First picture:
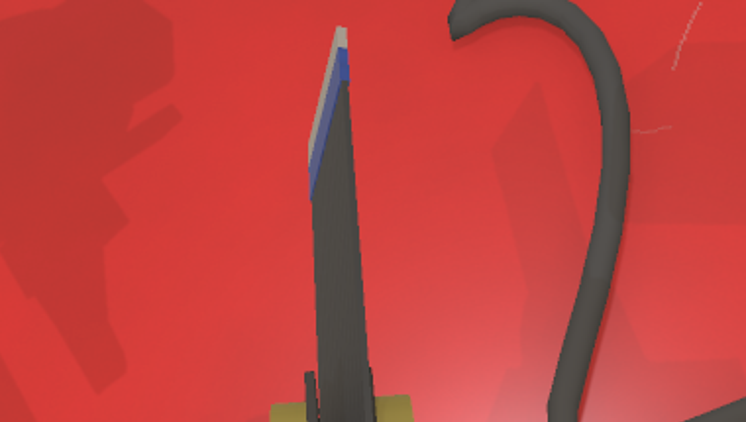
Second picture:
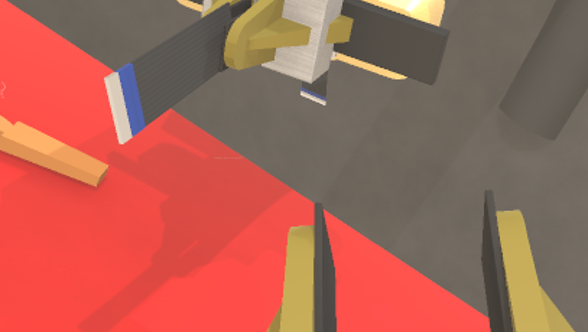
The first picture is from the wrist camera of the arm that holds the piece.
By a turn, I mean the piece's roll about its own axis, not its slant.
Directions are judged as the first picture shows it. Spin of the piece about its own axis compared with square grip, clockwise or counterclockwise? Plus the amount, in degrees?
Clockwise, 15°

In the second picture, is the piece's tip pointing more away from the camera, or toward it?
Toward

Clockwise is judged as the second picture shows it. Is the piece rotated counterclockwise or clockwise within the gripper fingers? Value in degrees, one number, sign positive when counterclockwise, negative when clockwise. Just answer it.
15

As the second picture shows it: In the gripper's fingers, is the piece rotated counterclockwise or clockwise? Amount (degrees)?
Counterclockwise, 15°

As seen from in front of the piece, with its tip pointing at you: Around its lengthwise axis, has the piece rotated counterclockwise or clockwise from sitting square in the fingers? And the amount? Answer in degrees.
Counterclockwise, 15°
